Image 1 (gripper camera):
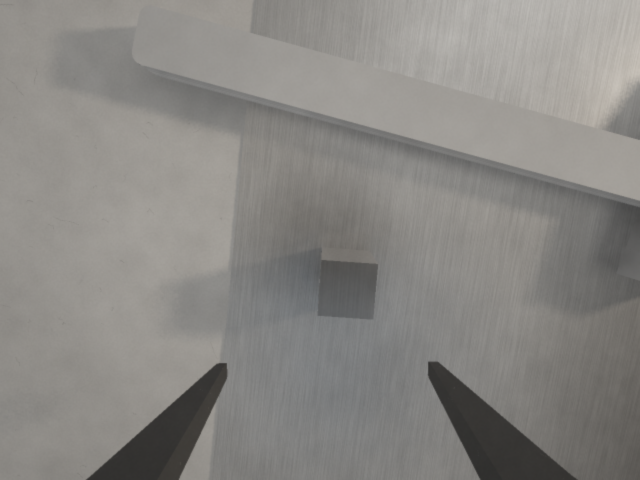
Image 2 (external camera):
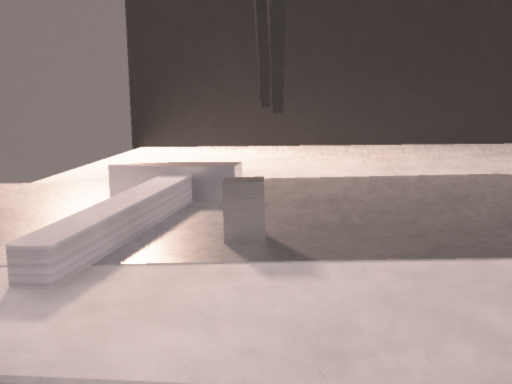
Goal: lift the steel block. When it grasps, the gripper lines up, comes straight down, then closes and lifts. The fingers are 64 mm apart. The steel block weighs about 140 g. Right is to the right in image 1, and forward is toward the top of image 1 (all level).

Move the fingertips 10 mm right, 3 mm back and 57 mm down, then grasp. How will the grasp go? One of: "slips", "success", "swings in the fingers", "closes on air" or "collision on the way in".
closes on air

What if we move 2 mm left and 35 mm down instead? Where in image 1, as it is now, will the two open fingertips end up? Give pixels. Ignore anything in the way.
(242, 332) and (402, 330)

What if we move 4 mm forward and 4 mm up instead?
(224, 362) and (431, 361)
